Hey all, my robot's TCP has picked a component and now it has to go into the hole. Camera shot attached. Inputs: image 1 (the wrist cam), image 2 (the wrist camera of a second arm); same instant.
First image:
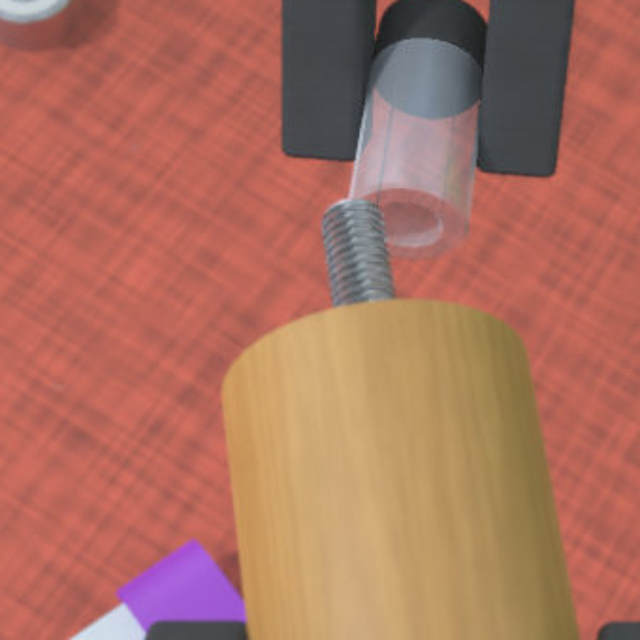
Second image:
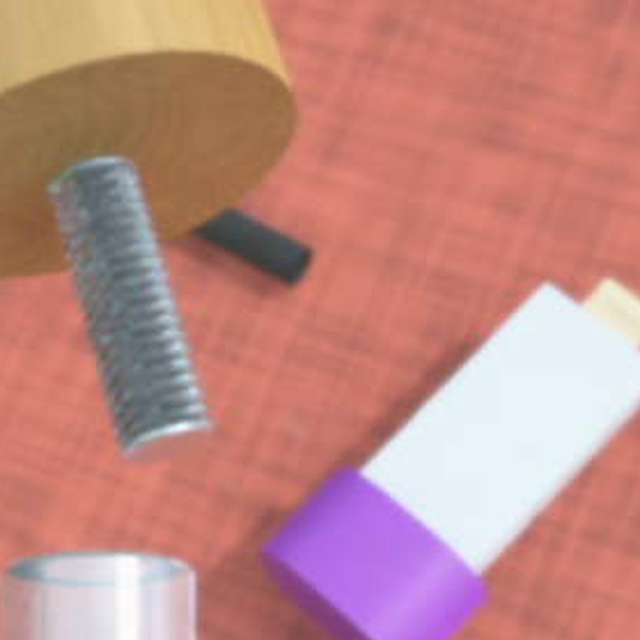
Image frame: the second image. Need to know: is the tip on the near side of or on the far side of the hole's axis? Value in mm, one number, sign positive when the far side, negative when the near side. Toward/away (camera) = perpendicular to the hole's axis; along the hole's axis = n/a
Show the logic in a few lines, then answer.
The second image: tip at (168, 447), hole at (96, 570)
The first image: tip at (351, 217), hole at (406, 225)
Let g be the gap along the axis, d the offset away from the second image's camera, and s the offset to the right in the second image
s ≈ 4.5 mm
In the second image it looks 7.3 mm out along the axis: 0.98 g - 0.2 d = 7.3
In the first image it looks 0.0 mm out along the axis: 0.81 g + 0.59 d + 0.05 s = 0.0
Solving: g = 5.8 mm, d = -8.3 mm
So: -8.3

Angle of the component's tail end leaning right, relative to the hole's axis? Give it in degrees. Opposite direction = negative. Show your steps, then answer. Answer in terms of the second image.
Tip at (168, 447)
20 mm back along its center line: (83, 151)
If it were straight, that would be at (164, 141)
The difference has a component of 80.9 px left
At about 15.89 px/mm, that's 80.9 / 15.89 = 5.1 mm
Its tail end leans asin(5.1 / 20) = 15° that way, so its tip points right
So: -15
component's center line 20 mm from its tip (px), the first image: (379, 404)
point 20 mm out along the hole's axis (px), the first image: (381, 397)
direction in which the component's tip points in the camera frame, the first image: [-0.14, -0.90, 0.41]
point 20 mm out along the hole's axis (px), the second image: (96, 279)
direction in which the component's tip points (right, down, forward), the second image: [0.25, 0.94, -0.22]
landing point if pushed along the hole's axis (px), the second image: (169, 541)
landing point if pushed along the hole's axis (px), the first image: (360, 168)
